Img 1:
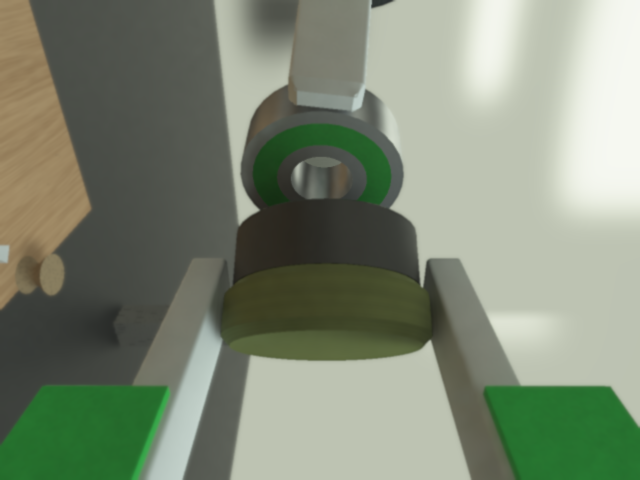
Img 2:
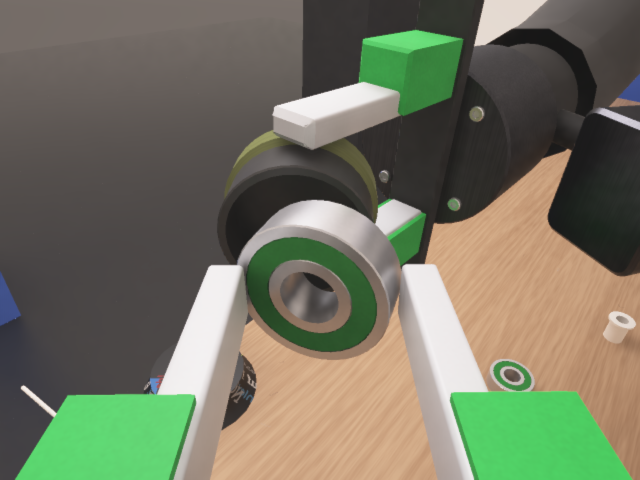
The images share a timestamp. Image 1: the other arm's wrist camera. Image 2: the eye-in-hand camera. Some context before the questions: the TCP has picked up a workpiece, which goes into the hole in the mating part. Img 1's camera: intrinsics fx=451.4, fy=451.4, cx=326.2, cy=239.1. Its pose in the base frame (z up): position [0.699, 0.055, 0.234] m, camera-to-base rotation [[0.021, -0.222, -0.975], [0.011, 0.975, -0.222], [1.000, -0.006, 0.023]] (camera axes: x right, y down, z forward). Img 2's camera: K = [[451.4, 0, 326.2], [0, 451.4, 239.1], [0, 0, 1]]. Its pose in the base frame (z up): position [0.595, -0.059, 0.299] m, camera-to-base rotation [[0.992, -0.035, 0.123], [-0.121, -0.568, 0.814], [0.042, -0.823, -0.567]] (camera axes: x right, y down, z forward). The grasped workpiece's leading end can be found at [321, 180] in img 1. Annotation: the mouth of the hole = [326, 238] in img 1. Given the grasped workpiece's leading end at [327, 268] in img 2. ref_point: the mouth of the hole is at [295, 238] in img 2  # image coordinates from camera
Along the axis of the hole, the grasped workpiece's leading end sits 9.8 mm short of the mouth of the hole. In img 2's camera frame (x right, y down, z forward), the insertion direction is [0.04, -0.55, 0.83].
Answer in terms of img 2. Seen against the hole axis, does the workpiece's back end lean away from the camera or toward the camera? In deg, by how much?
toward, 1°

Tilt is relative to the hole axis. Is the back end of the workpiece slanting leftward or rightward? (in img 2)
It slants leftward.

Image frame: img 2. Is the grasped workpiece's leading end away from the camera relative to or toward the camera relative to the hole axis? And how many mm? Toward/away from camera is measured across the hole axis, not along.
away, 0.5 mm
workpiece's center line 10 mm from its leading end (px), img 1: [323, 150]
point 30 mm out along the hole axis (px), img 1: [326, 125]
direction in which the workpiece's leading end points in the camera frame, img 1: [-0.03, 0.77, -0.63]
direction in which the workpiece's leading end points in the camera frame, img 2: [0.33, -0.49, 0.81]
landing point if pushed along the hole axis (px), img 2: [328, 244]
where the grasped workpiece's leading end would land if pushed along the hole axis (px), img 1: [321, 222]
